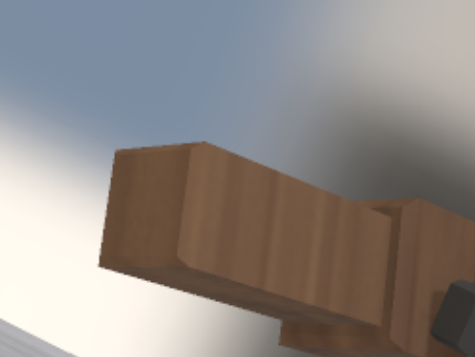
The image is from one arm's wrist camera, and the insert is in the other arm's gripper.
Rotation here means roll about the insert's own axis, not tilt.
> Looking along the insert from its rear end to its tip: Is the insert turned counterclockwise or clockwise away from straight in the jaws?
clockwise
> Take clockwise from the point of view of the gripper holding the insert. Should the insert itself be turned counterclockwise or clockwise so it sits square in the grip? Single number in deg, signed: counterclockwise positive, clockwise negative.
21
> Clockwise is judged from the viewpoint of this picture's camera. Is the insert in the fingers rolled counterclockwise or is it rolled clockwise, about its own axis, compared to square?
counterclockwise
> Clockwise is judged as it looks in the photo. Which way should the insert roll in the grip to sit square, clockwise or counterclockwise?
clockwise
